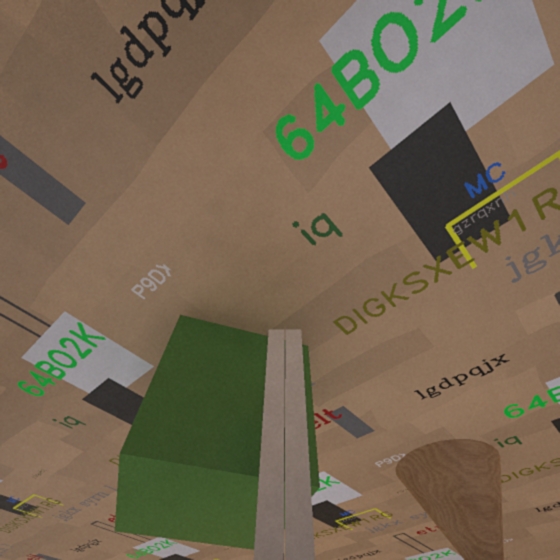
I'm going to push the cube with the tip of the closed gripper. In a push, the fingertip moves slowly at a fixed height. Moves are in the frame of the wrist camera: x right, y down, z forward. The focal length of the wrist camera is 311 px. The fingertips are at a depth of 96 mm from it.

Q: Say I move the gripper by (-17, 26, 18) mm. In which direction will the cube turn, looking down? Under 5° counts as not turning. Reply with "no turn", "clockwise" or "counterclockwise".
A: no turn

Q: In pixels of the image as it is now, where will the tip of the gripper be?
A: (237, 403)

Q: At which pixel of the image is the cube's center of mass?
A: (221, 429)

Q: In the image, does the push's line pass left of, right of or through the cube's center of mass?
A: Through it

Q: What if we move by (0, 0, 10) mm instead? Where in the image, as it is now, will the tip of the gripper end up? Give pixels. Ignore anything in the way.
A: (284, 335)

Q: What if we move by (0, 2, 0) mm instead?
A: (284, 349)

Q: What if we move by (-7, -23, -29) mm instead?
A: (253, 263)

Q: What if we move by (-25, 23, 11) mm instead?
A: (212, 400)

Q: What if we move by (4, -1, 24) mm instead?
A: (294, 326)
